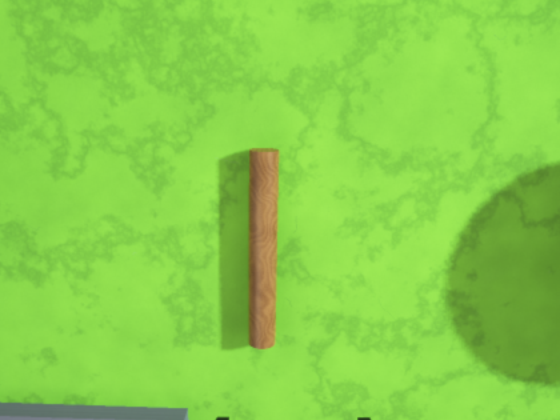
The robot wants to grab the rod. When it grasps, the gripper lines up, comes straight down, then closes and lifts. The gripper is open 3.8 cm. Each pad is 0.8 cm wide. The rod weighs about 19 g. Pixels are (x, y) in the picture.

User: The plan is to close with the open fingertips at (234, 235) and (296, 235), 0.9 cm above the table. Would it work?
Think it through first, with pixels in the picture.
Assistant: Way in: clear.
The fingers overlap it by 0.9 cm from their tips.
Width at the pads: 1.7 cm
Once gripped, the pads press on it head-on.
Weight: about 19 g
Center of mass: (263, 251), 1.1 cm horizontally from the middle of where it's gripped
The pads can hold that.
Answer: Yes
